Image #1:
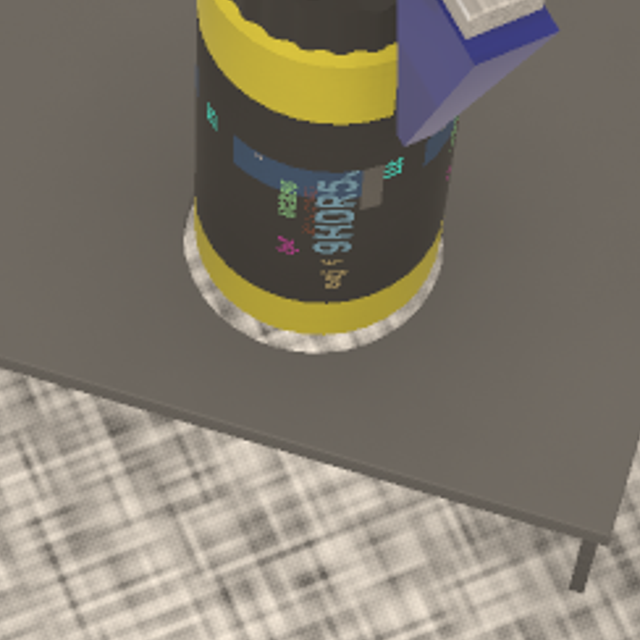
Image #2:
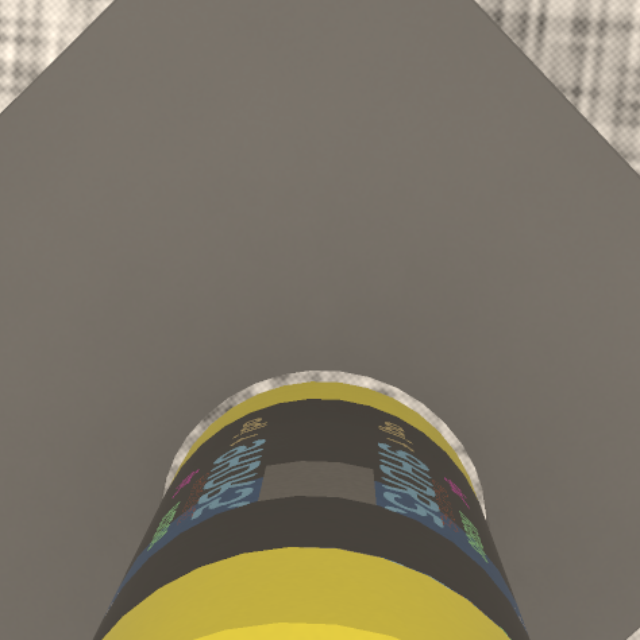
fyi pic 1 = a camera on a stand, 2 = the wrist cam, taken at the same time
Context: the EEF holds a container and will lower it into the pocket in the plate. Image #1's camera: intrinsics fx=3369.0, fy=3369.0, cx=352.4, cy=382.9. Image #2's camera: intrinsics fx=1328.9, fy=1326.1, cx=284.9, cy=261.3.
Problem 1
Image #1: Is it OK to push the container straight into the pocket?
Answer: Yes. It's lined up and straight, so guide it straight in.

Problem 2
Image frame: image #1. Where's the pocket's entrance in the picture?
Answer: (314, 235)

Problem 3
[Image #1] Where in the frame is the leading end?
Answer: (317, 230)

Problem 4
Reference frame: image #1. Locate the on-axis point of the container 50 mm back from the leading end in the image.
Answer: (328, 92)

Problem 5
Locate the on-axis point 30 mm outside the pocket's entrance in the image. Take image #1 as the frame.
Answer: (320, 156)

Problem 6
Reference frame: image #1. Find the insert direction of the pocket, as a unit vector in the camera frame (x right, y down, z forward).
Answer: [-0.05, 0.44, 0.90]

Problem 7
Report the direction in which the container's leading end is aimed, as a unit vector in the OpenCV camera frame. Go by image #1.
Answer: [-0.05, 0.44, 0.90]

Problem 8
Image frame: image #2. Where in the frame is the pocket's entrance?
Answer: (321, 534)

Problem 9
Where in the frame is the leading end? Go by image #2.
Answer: (322, 534)

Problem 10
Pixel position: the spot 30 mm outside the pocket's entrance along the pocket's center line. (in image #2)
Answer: (318, 607)

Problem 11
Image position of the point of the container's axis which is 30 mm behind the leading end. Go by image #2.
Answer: (318, 607)

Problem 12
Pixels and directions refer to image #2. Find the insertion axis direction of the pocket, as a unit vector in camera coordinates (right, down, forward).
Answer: [0.04, -0.10, 0.99]

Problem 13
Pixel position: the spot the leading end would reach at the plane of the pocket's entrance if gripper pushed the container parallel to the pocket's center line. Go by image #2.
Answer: (322, 530)

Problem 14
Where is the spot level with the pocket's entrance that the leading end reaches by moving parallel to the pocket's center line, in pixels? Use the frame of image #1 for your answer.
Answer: (317, 234)
